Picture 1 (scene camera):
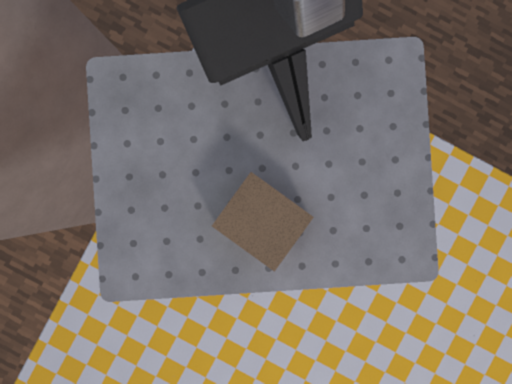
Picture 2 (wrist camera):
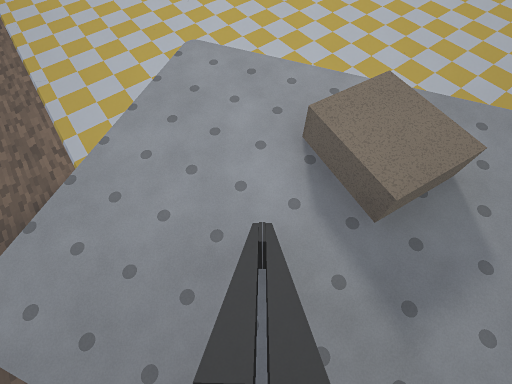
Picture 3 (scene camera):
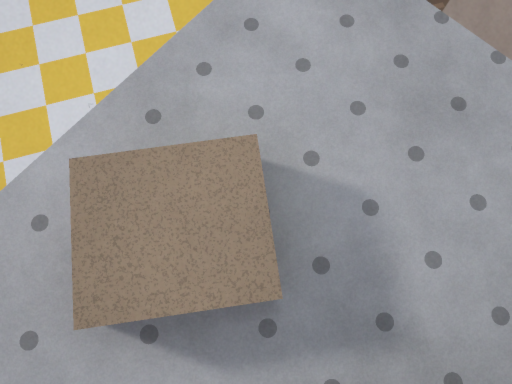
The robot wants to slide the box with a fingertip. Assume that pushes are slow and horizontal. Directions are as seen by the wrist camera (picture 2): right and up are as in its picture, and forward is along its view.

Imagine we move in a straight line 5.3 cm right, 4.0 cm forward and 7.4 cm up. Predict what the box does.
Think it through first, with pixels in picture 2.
The push goes from (262, 234) to (335, 120).
In picture 2, it goes mostly up.
The center of mass is at (382, 141). Projected to the push's height, it's at (379, 146).
The push's line passes left of the center of mass.
Pushing up, left of the center of mass, turns it clockwise.
Answer: It slides, and turns clockwise by about 25° (seen from above).
